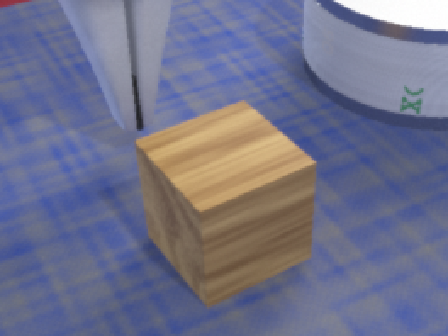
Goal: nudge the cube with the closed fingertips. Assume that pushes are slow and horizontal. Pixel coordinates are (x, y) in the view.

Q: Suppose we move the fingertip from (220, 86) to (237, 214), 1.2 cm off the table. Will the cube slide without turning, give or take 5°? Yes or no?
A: No
